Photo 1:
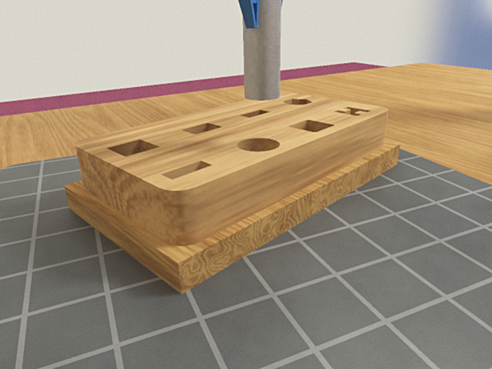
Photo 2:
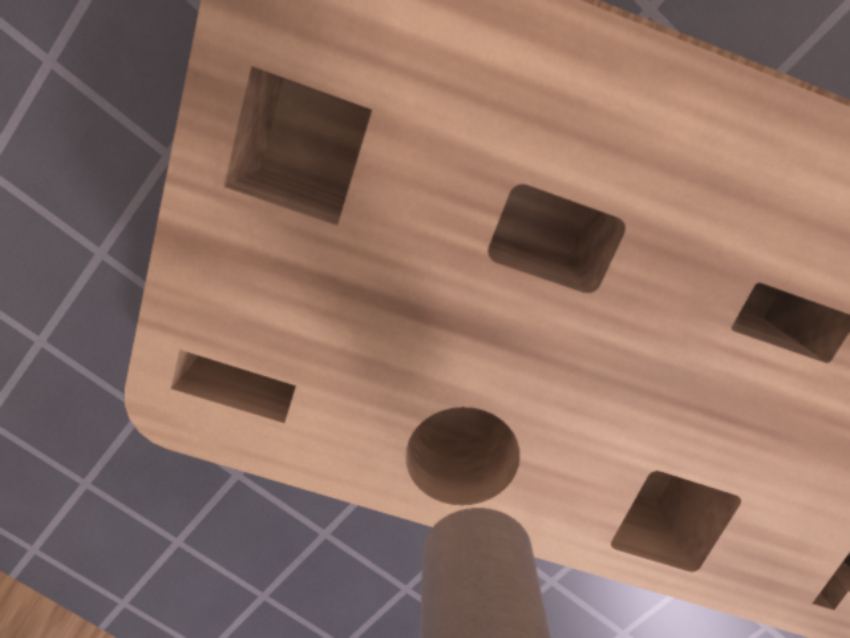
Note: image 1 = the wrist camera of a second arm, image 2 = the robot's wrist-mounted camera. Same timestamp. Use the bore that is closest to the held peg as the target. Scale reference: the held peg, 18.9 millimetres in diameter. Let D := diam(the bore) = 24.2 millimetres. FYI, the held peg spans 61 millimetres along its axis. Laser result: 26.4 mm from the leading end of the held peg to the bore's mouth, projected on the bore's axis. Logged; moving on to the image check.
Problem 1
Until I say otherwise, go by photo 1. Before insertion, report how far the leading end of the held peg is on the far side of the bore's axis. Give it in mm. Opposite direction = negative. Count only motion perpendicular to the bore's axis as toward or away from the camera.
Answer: 0.5
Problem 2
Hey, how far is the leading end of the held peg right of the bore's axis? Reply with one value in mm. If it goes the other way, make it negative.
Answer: 2.3
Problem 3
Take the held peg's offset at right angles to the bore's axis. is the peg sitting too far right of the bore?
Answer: yes
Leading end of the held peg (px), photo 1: (262, 96)
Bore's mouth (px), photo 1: (258, 144)
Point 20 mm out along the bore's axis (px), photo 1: (257, 109)
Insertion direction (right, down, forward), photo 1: [0.02, 0.91, 0.41]
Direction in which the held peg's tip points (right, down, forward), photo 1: [0.02, 0.91, 0.41]
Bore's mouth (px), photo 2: (462, 457)
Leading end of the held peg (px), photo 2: (477, 552)
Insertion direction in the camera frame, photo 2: [0.01, -0.35, 0.94]
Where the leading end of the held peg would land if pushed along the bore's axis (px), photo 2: (469, 465)
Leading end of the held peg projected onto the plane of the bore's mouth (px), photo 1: (262, 144)
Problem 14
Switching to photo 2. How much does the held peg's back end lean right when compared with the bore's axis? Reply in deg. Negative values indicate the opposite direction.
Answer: 0
